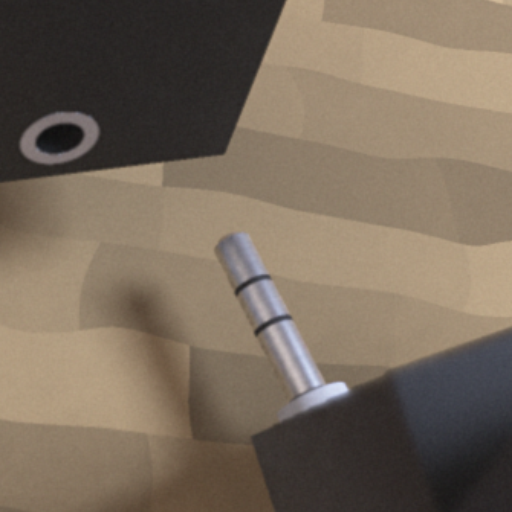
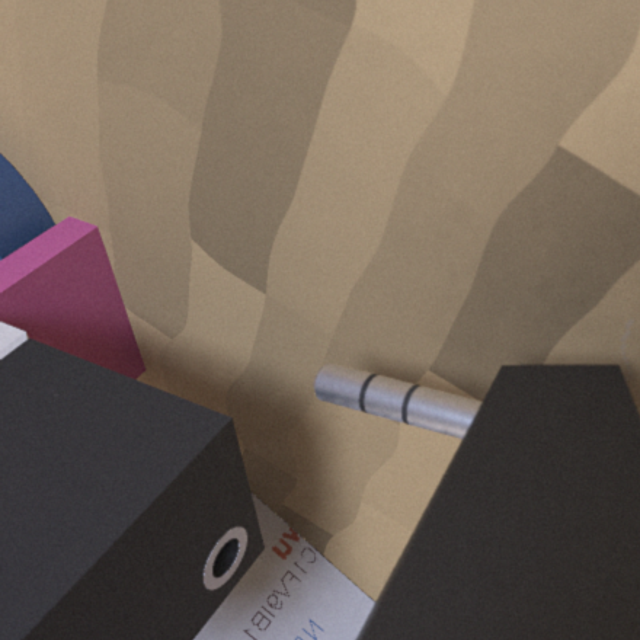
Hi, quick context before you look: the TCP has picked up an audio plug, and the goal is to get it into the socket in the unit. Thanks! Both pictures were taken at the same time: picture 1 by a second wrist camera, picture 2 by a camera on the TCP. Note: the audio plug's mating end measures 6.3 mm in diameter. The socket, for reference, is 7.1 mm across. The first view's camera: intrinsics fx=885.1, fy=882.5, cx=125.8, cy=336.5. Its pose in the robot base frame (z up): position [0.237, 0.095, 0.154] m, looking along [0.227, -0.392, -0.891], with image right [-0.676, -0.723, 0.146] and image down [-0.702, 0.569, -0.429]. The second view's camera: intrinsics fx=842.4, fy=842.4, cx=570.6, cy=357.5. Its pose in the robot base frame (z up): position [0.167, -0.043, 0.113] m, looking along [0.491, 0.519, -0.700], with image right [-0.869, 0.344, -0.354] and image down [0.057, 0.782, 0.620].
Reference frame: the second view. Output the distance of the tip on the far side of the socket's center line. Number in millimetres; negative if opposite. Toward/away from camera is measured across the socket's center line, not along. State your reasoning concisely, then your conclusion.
The second view: tip at (321, 380), socket at (225, 557)
The first view: tip at (229, 239), socket at (59, 138)
Let g be the gap along the axis, d the offset away from the second view's camera, and s the offset downward in the second view
s ≈ -32.3 mm
In the second view it looks -0.2 mm out along the axis: 0.9 g + 0.44 d + 0.05 s = -0.2
In the first view it looks 22.4 mm across the axis (right is positive): -0.96 d - 0.29 s = 22.4
Solving: g = 8.2 mm, d = -13.6 mm
Final answer: -13.6
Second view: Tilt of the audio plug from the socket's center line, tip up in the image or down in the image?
down
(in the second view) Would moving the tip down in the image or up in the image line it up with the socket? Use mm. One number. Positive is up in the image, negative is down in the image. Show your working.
Tip at (321, 380), socket at (225, 557)
Gap along the axis ≈ 8.3 mm
Pushed straight in, it lands at (277, 363)
Its miss has a component of 199.9 px up in the image
Scale that way ≈ 6.18 px/mm
Offset = 199.9 / 6.18 = 32.3 mm
Final answer: -32.3
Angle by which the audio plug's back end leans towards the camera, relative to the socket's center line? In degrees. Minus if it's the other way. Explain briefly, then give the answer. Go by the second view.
Tip at (321, 380)
20 mm back along its center line: (431, 409)
If it were straight, that would be at (432, 421)
The difference has a component of 4.8 px towards the camera
At about 2.14 px/mm, that's 4.8 / 2.14 = 2.2 mm
Its back end leans asin(2.2 / 20) = 6° that way, so its tip points away from the camera
Final answer: +6
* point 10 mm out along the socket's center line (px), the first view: (76, 197)
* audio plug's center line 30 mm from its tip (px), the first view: (310, 400)
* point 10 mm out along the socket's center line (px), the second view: (276, 579)
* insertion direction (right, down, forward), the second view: [-0.93, -0.32, 0.18]
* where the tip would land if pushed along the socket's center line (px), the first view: (214, 197)
